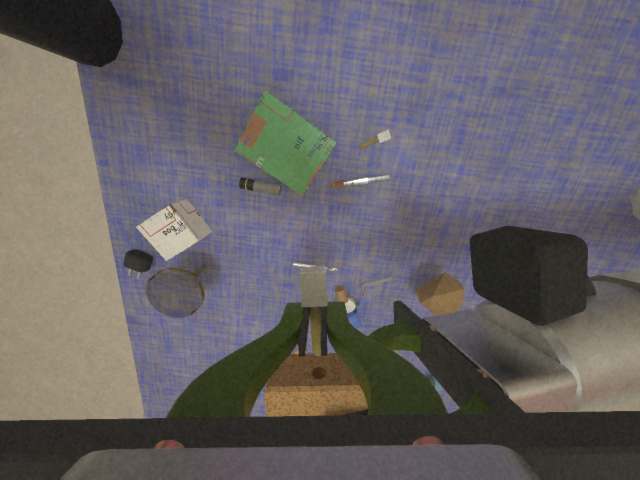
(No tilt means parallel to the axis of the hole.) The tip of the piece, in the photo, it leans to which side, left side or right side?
right

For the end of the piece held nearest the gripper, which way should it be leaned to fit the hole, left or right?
right

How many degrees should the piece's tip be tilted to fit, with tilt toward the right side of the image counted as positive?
-1.6°

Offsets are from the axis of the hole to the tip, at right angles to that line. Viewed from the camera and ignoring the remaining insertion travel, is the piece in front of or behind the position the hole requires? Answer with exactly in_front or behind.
in_front

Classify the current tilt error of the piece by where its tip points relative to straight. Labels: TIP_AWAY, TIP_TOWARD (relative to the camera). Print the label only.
TIP_TOWARD

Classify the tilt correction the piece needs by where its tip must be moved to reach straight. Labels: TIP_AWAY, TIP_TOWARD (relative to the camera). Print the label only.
TIP_AWAY
